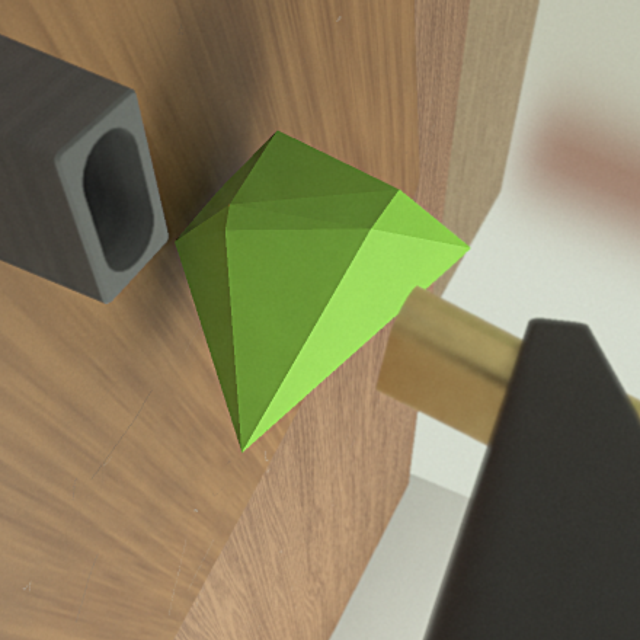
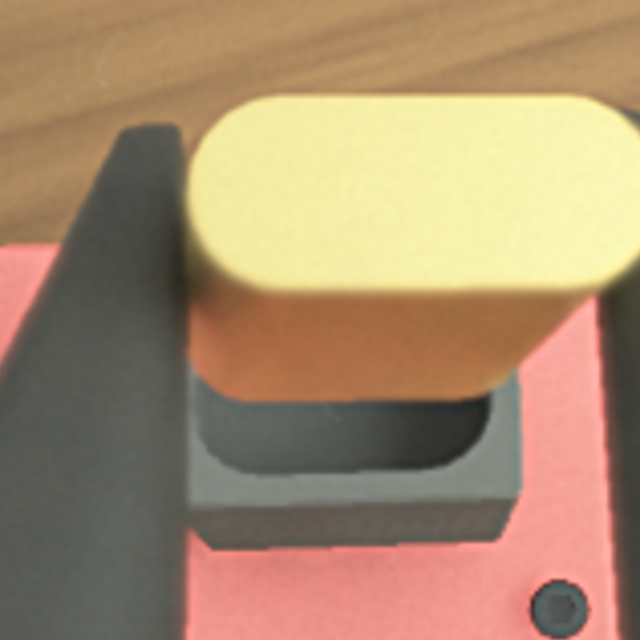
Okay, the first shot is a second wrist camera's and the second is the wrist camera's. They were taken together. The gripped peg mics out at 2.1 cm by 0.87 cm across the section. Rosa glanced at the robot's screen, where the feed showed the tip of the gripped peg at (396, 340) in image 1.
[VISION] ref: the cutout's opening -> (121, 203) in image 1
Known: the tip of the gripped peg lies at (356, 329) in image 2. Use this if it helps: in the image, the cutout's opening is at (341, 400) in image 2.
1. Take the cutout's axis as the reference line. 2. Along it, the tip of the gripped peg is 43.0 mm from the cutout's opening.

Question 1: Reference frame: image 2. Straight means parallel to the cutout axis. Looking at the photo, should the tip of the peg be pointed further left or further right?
It should be pointed further right.
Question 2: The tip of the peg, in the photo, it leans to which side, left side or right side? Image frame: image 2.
left
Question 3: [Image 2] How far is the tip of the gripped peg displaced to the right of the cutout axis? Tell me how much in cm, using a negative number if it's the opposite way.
0.21
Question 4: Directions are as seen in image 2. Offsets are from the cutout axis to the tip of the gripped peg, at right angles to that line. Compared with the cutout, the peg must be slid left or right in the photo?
Left
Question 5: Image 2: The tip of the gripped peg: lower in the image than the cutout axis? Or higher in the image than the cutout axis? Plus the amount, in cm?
lower, 0.20 cm
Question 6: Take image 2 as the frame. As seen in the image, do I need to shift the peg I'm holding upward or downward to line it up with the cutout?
upward
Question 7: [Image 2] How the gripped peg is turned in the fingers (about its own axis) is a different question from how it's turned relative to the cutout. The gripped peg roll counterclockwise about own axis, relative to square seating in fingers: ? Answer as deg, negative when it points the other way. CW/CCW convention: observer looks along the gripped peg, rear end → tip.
0
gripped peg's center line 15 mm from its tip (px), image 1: (491, 388)
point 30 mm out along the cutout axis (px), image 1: (318, 285)
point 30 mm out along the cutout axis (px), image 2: (329, 333)
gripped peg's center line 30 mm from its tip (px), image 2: (406, 232)
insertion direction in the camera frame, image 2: [-0.02, 0.20, 0.98]
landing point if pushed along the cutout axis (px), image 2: (367, 425)
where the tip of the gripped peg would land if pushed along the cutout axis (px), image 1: (115, 223)
